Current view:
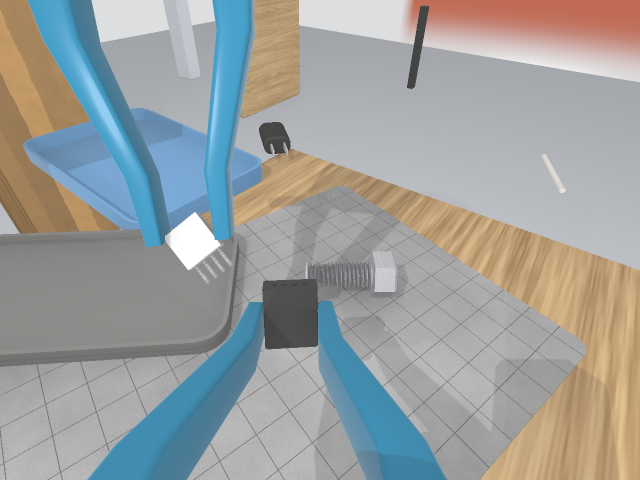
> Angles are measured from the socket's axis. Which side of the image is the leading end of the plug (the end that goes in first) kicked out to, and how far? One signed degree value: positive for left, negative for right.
-34°
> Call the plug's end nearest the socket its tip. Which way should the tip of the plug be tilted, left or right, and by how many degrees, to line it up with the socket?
Left, 34 degrees
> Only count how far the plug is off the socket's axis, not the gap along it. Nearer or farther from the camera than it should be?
farther
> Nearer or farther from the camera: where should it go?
nearer
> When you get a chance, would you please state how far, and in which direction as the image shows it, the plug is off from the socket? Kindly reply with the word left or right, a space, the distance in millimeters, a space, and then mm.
left 25 mm
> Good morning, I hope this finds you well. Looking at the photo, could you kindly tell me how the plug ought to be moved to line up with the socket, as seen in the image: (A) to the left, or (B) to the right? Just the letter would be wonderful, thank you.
B
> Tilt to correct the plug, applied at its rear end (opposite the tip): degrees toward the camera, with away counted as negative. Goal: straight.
23°
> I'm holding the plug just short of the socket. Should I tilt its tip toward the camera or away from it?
Away from the camera.
